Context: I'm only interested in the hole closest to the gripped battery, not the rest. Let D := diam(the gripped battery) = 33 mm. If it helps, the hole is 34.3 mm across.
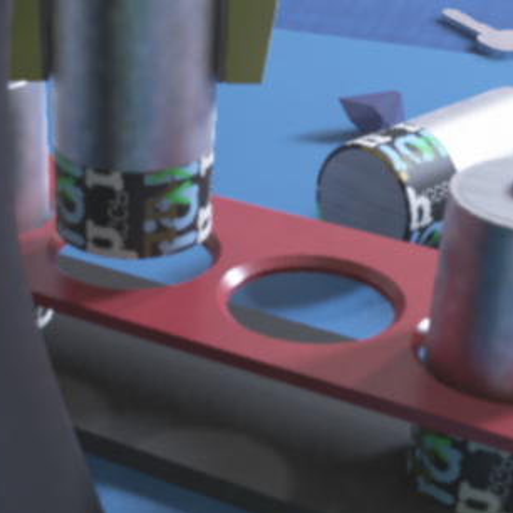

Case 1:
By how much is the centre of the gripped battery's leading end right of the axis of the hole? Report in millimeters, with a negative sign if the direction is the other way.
-0.3
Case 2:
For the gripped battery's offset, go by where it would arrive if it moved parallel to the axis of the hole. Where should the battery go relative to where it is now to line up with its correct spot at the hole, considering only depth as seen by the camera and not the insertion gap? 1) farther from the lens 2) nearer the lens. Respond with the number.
1
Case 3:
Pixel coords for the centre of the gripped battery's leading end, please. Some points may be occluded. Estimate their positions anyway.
(132, 225)
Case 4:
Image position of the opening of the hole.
(133, 247)
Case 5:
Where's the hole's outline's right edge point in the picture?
(212, 247)
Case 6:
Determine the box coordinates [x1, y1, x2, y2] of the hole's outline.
[55, 214, 211, 284]
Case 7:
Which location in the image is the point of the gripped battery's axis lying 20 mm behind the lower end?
(133, 136)
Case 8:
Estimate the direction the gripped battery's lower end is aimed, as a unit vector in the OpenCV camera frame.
[0.02, 0.81, 0.59]
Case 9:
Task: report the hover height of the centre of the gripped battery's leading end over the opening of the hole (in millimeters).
6.7
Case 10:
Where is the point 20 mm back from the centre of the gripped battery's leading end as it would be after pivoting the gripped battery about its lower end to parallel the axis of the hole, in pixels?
(133, 136)
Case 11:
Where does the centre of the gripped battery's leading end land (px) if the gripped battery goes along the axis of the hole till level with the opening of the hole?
(132, 254)
